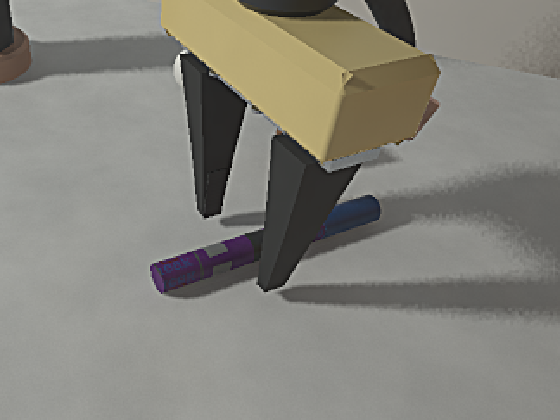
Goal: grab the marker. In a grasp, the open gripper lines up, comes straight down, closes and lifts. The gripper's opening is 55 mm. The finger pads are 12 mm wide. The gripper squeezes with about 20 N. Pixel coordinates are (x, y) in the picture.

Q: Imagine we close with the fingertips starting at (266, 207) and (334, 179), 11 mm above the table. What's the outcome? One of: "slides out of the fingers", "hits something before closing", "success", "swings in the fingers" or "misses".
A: misses
